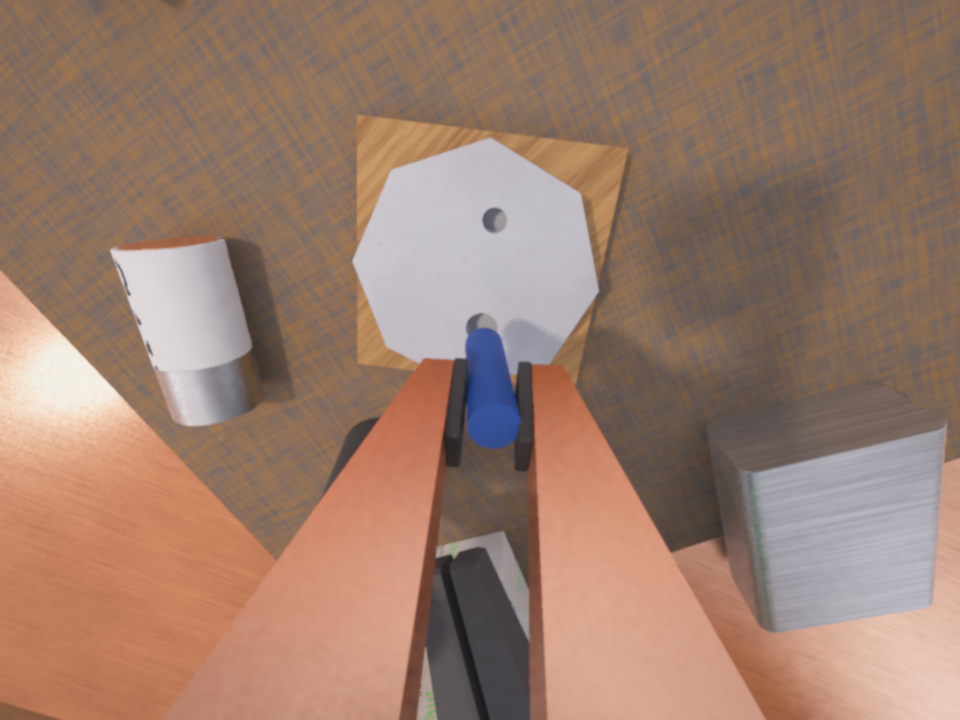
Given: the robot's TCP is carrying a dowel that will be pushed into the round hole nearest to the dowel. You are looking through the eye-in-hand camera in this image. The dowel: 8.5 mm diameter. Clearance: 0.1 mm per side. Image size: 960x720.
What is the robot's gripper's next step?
Swing the dowel's back end 5° left, pivoting on its tip. Move the dowel 1.0 mm left and 3.3 mm away from the camera. Then slide it straight in.

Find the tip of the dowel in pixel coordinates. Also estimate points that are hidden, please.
(483, 345)

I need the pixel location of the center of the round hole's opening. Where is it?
(481, 328)

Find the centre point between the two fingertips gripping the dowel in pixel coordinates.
(492, 376)

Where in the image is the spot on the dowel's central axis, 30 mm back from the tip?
(493, 416)

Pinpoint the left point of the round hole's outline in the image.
(465, 326)

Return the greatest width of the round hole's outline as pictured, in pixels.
32 px

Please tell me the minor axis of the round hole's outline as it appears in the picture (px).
30 px

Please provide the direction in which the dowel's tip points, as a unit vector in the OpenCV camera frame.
[-0.05, -0.44, 0.90]

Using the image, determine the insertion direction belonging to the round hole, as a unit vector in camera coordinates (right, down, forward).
[0.04, -0.41, 0.91]

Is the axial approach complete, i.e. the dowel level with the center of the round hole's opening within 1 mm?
No

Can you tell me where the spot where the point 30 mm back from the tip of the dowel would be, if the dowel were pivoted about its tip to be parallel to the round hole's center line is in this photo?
(476, 411)

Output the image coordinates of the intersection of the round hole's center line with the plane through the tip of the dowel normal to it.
(477, 358)

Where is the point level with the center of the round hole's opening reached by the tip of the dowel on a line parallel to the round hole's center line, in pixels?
(487, 317)
